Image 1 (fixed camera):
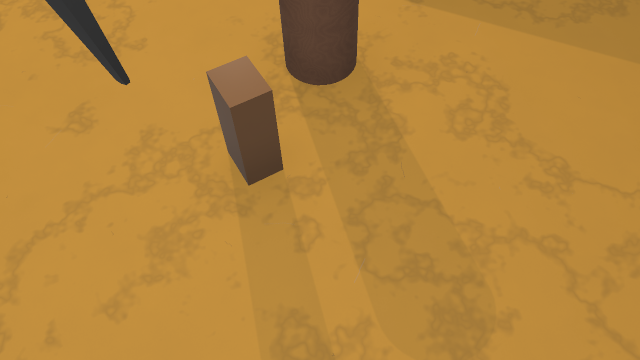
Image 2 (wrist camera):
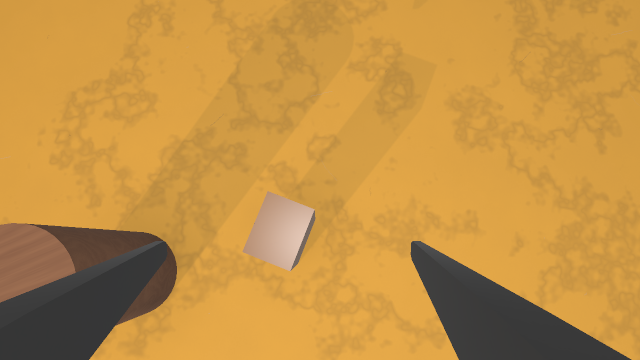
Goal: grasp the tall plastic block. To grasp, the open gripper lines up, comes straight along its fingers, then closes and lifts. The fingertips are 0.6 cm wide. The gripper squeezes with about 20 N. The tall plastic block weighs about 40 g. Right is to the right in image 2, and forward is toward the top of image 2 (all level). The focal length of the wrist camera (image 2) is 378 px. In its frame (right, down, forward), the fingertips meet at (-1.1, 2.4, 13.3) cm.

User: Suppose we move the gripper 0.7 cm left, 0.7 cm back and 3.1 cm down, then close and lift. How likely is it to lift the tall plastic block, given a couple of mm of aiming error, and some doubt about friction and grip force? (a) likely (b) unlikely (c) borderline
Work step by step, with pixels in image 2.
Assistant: Open fingertips: (178, 263) and (378, 263)
Their height above the table: 6.9 cm
Way in: clear.
Between the pads: nothing. They close 0.3 cm short of it.
Answer: b
